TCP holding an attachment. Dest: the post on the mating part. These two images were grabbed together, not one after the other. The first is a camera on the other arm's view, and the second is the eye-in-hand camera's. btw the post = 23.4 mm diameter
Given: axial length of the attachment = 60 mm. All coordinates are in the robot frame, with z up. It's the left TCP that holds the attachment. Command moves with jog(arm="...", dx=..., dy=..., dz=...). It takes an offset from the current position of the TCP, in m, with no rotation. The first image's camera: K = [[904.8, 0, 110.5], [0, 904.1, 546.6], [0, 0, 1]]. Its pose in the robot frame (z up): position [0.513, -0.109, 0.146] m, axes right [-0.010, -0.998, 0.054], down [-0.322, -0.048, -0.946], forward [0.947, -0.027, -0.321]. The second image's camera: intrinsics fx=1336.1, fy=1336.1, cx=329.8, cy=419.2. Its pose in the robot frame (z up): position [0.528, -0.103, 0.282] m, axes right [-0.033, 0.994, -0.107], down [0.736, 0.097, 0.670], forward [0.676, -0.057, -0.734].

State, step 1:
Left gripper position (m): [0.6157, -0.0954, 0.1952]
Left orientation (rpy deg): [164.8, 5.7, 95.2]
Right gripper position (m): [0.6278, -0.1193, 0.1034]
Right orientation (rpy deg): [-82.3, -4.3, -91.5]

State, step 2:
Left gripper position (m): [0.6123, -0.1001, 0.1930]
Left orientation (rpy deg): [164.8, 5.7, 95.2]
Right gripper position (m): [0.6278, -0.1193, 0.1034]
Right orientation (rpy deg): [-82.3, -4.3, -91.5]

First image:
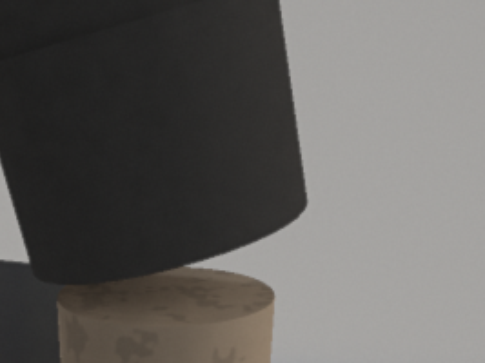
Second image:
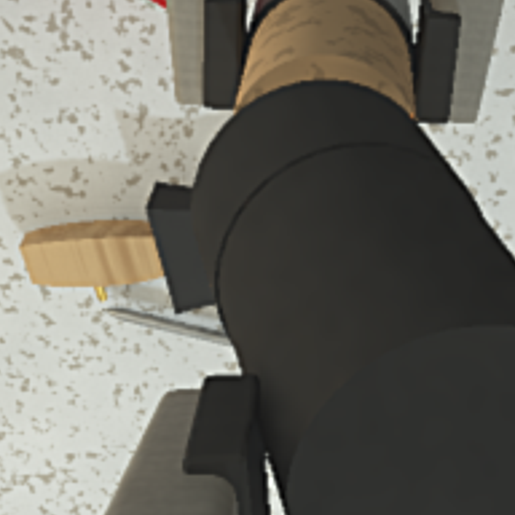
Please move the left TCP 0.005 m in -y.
jog(arm="left", dx=0.0000, dy=-0.0050, dz=0.0000)
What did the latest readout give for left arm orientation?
[164.8, 5.7, 95.2]
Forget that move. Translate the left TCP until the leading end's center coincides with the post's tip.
jog(arm="left", dx=-0.0038, dy=0.0001, dz=-0.0058)
